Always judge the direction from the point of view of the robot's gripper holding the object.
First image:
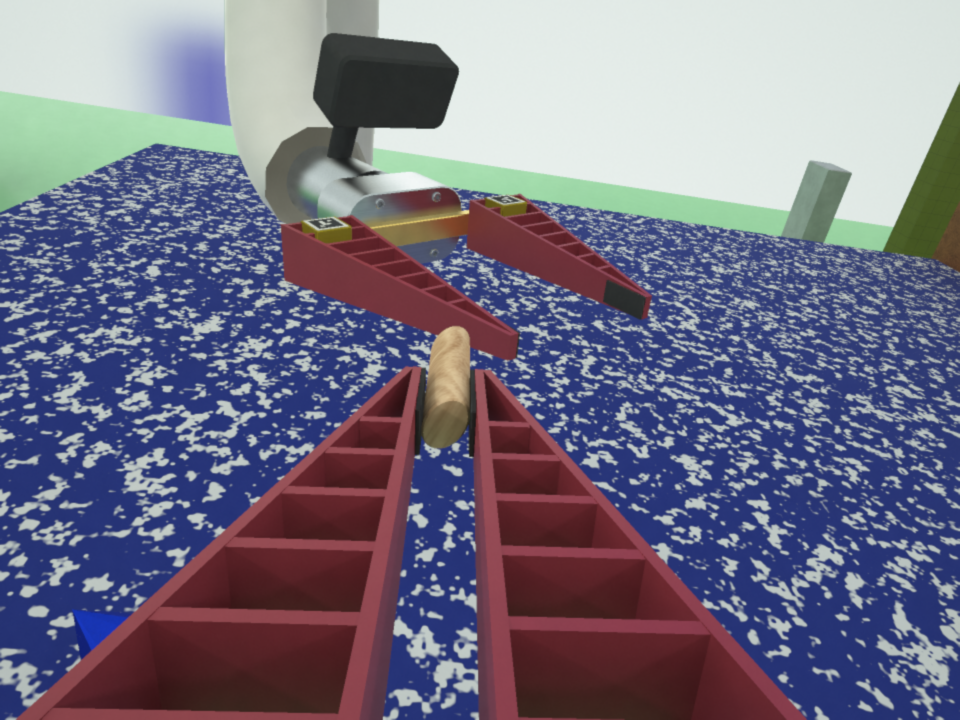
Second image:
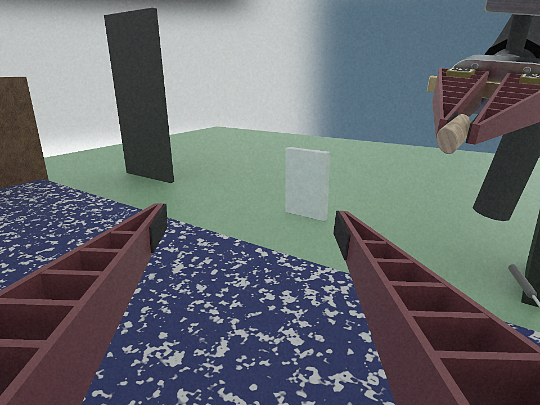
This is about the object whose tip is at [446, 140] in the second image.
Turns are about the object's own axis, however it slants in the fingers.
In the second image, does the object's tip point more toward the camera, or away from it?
toward

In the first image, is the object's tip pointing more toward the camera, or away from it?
away

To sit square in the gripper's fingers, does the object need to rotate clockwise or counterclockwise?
counterclockwise
